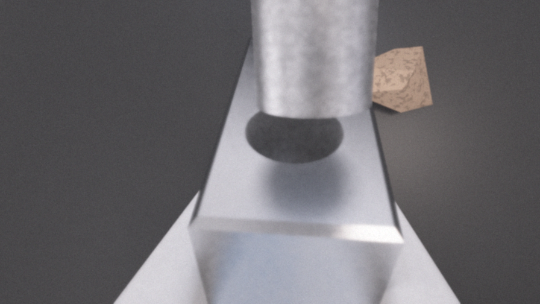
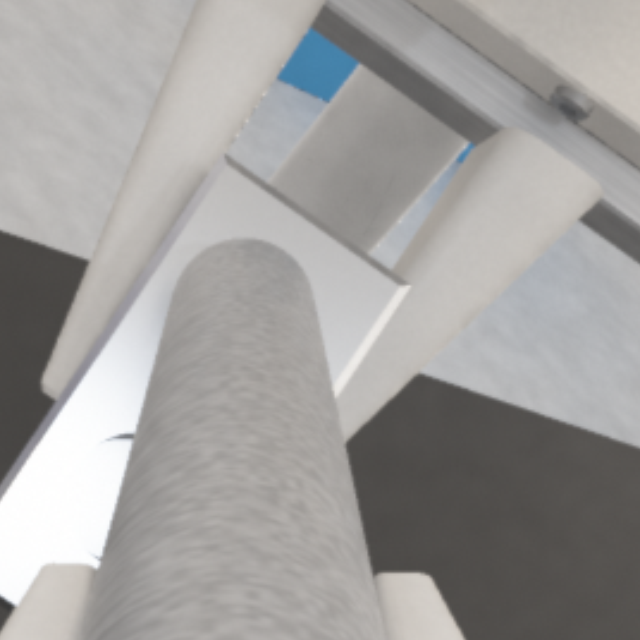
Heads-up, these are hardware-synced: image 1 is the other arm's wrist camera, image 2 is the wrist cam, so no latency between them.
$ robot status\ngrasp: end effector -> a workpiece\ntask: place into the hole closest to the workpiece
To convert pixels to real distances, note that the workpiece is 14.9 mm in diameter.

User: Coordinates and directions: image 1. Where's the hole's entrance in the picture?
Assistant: (294, 130)
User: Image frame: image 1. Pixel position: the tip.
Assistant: (313, 103)
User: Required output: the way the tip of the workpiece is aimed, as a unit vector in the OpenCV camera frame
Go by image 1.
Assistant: [0.04, 0.94, 0.35]
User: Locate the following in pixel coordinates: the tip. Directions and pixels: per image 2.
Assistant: (242, 310)
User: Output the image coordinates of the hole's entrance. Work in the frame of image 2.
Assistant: (229, 363)
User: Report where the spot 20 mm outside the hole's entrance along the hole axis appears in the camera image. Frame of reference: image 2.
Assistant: (258, 344)
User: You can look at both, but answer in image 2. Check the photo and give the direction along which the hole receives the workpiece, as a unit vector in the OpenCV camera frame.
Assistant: [-0.06, -0.05, 1.00]
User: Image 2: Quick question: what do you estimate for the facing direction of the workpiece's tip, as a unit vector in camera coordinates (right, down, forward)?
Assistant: [0.09, -0.36, 0.93]
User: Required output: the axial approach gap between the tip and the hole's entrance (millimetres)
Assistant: 7.7 mm
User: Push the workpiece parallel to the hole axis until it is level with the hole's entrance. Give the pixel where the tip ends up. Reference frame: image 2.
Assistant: (231, 319)
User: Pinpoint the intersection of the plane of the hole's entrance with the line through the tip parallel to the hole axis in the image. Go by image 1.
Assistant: (309, 147)
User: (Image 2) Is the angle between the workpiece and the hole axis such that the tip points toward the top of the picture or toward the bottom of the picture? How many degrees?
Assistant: Up, 18 deg
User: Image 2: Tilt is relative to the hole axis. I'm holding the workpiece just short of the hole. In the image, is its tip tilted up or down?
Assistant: Up
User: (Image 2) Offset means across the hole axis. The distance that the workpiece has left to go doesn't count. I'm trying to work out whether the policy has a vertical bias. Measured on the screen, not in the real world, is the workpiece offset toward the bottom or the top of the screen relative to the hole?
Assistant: Top
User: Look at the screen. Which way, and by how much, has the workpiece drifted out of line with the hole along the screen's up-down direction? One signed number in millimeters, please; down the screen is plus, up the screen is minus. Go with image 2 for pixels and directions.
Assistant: -4.7 mm
